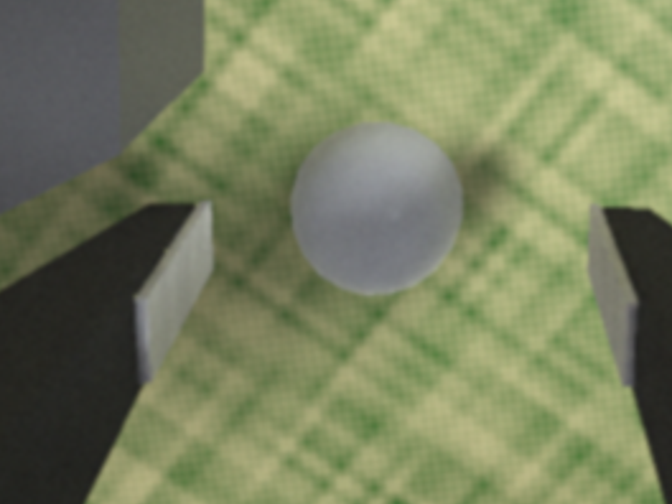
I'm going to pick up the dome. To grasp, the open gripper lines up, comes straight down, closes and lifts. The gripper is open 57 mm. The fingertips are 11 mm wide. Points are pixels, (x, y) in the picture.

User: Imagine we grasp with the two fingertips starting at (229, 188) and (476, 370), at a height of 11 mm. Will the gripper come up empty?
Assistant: Yes.
